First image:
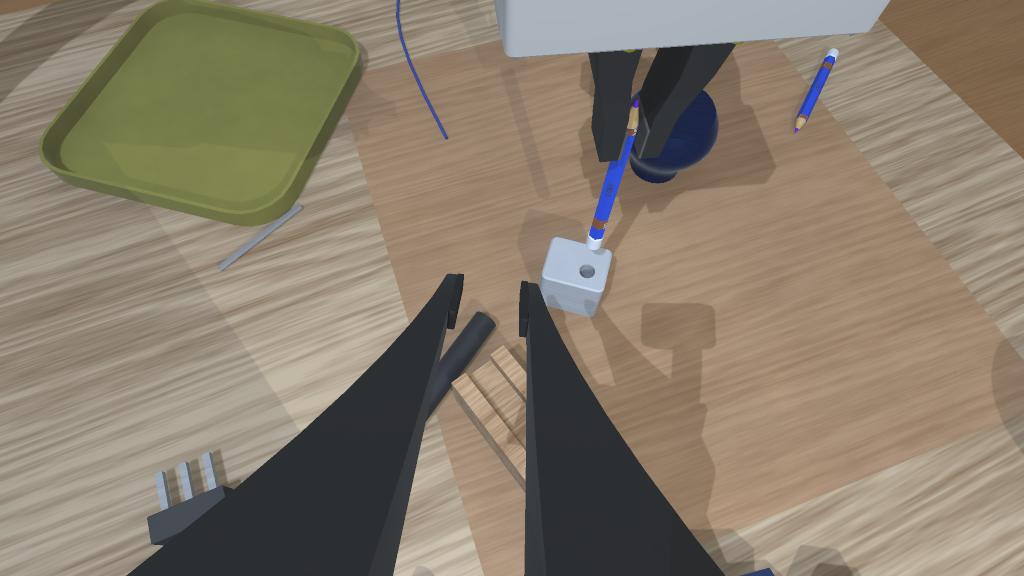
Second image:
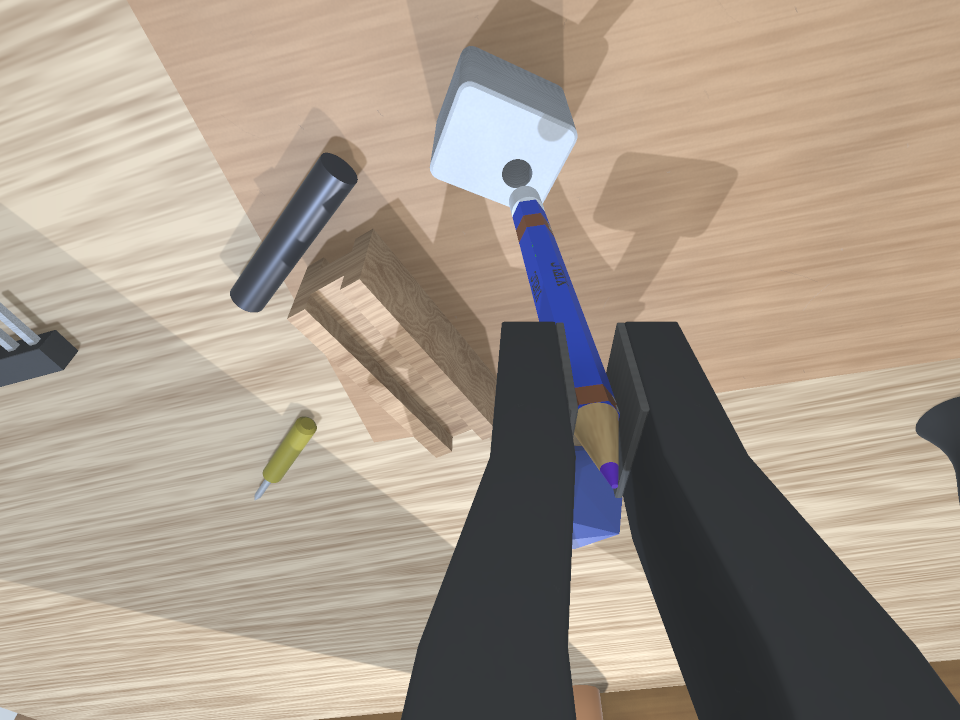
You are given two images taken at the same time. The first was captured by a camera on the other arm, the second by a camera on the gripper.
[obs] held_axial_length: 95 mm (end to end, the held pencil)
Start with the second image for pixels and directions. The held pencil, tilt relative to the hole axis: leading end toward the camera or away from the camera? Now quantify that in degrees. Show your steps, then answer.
If it were straight, the held pencil would be seen about 28° from end-on
It's seen about 23° from end-on
Its rear end leans 28 - 23 = 5° toward the camera, so its leading end points away from the camera
Answer: Away, 5 degrees
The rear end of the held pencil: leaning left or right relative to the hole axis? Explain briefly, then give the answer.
Leading end at [524, 199]
50 mm back along its center line: [555, 299]
If it were straight, that would be at [538, 321]
The difference has a component of 18.9 px right
At about 5.24 px/mm, that's 18.9 / 5.24 = 3.6 mm
Its rear end leans asin(3.6 / 50) = 4° that way, so its leading end points left
Answer: Right
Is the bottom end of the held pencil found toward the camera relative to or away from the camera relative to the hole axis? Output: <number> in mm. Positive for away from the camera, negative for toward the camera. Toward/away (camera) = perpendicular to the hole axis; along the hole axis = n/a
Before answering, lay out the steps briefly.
The second image: leading end at [524, 199], hole at [517, 173]
The first image: leading end at [592, 245], hole at [587, 271]
Let g be the gap along the axis, d the offset away from the second image's camera, and s the offset to the right in the second image
s ≈ 1.1 mm
In the second image it looks 6.6 mm out along the axis: 0.42 g + 0.91 d - 0.01 s = 6.6
In the first image it looks 14.3 mm out along the axis: 0.49 g - 0.73 d + 0.48 s = 14.3
Solving: g = 23.1 mm, d = -3.4 mm
Answer: -3.4
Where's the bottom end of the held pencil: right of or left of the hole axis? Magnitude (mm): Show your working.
Leading end at [524, 199], hole at [517, 173]
Gap along the axis ≈ 23.0 mm
Pushed straight in, it lands at [519, 162]
Its miss has a component of 3.7 px right
Scale that way ≈ 3.44 px/mm
Offset = 3.7 / 3.44 = 1.1 mm
Answer: Right, 1.1 mm
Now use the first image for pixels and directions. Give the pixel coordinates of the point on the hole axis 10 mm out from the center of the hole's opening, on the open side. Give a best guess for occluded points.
[589, 262]
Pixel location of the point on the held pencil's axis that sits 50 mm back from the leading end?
[612, 179]
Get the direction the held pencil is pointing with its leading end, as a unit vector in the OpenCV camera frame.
[-0.06, 0.54, 0.84]
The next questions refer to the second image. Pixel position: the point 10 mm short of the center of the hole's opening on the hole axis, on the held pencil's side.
[518, 189]
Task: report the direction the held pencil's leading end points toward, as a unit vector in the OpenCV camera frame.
[-0.06, -0.60, 0.79]
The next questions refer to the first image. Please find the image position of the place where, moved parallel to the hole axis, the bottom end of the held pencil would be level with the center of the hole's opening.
[586, 265]
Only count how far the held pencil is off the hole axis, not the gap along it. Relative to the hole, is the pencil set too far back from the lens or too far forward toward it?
Too far back from the lens, 3.5 mm.
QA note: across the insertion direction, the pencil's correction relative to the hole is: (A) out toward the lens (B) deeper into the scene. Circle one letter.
A
